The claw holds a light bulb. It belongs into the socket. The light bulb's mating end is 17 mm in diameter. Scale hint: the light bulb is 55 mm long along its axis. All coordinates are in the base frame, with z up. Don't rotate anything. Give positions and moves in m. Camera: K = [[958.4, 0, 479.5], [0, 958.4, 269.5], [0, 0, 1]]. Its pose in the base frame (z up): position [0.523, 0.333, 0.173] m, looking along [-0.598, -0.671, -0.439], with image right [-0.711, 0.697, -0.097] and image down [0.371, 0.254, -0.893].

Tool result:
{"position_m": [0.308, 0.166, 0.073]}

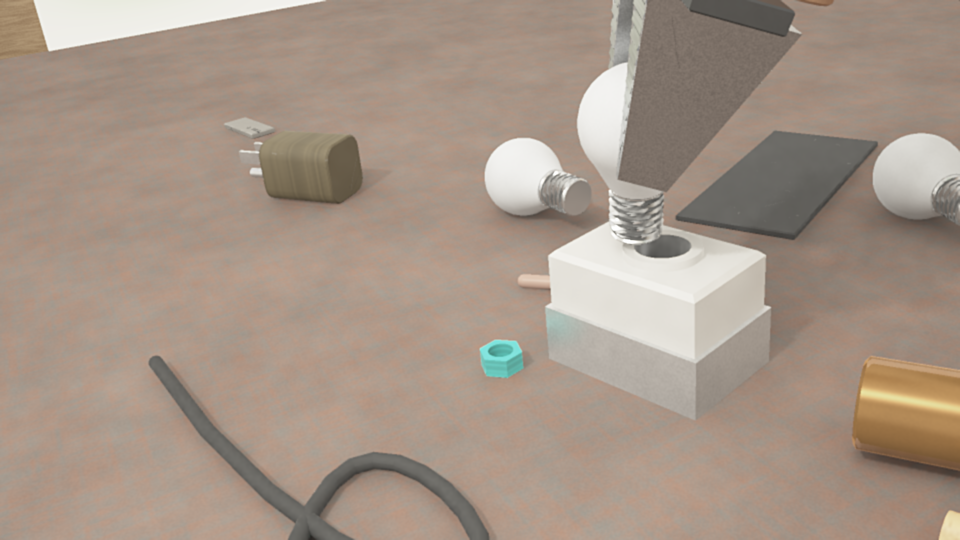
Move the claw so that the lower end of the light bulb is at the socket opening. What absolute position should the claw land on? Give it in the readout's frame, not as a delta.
[0.306, 0.174, 0.069]
